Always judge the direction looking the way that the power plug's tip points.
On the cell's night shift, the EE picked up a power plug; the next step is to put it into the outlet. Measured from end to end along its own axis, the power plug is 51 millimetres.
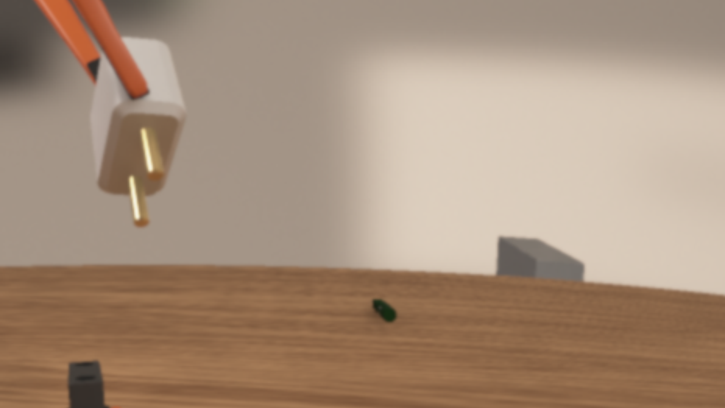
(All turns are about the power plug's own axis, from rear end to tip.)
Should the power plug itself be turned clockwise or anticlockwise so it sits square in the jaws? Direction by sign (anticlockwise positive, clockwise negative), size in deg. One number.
-14.5
